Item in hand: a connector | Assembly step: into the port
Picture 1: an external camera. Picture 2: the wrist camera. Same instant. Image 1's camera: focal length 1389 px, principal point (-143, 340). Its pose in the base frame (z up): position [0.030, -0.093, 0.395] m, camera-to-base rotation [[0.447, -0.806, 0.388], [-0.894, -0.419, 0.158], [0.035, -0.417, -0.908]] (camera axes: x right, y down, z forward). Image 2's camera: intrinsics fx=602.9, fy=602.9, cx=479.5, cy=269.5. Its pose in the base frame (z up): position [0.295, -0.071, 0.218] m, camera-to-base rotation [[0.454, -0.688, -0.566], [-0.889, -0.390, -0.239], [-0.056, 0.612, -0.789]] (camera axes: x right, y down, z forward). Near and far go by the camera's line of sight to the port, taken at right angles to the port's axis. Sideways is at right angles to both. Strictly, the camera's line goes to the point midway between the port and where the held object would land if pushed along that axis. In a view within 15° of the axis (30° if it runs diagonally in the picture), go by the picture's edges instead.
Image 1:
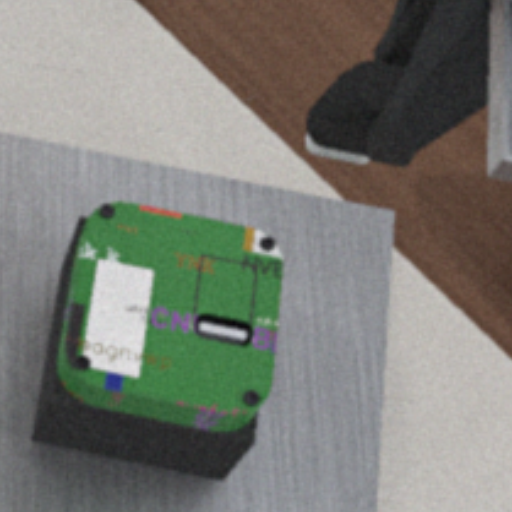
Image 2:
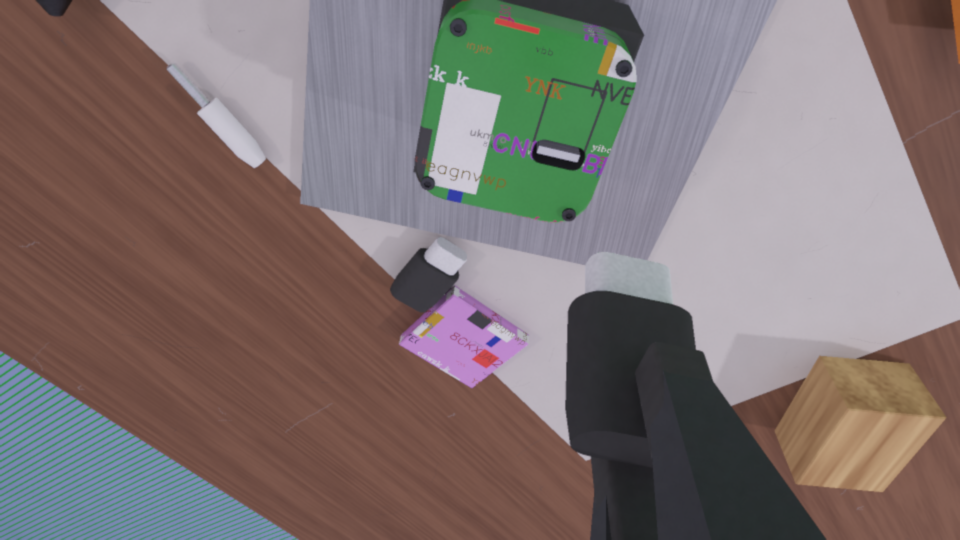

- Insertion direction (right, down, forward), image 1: [-0.03, 0.42, 0.91]
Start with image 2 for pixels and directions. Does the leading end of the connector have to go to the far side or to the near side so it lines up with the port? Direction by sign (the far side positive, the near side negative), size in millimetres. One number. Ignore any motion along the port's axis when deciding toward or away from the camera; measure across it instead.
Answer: 11.1
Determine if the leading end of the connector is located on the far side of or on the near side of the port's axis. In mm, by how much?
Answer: 11.1 mm to the near side
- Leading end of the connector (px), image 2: (627, 269)
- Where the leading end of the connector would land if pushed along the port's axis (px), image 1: (248, 286)
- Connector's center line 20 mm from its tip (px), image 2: (631, 361)
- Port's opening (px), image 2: (558, 155)
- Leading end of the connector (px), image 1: (340, 143)
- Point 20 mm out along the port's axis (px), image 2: (561, 188)
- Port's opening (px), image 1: (223, 329)
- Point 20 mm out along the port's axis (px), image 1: (244, 297)
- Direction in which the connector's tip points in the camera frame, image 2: [0.11, -0.79, 0.60]
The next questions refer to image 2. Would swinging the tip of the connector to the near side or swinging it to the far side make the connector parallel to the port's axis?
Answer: Far side
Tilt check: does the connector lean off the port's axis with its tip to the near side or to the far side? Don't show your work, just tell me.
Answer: Near side
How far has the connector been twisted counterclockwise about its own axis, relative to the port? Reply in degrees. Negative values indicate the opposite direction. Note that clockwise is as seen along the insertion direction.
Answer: 0
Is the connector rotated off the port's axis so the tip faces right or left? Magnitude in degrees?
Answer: 7° right
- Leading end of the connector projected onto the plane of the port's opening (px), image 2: (592, 113)
